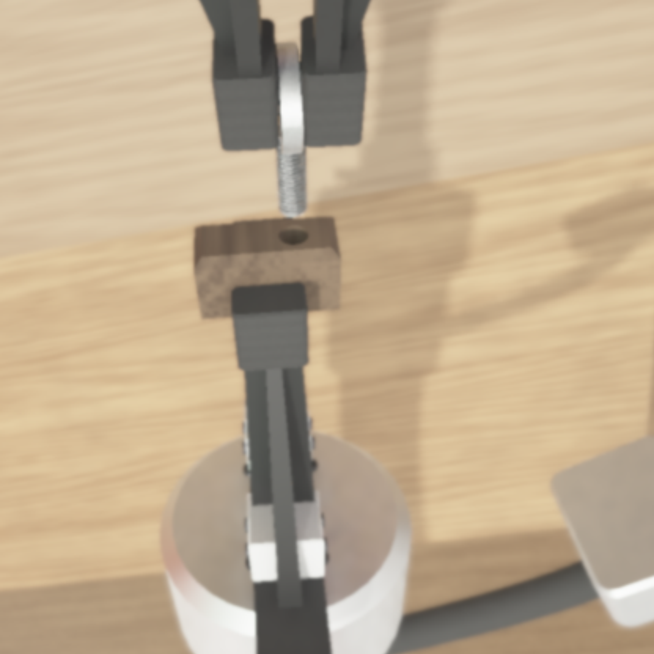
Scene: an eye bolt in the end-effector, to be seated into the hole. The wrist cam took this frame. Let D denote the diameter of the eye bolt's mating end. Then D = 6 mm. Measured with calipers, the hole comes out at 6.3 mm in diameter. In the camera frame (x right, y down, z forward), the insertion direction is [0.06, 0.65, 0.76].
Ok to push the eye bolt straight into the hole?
Yes. It's lined up and straight, so guide it straight in.
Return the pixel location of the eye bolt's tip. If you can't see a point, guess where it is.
(292, 208)
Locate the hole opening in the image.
(293, 235)
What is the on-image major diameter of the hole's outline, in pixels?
30 px
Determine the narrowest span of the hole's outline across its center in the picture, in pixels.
19 px
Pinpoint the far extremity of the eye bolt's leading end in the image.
(292, 199)
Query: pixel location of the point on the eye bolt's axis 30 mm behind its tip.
(288, 64)
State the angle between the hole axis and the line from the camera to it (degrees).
51 degrees
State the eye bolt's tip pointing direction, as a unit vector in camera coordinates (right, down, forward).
[0.06, 0.65, 0.76]
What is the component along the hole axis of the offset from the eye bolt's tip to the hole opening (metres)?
0.0068 m
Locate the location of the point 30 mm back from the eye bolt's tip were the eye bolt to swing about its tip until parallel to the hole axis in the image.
(288, 64)
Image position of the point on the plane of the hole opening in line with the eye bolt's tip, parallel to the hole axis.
(293, 235)
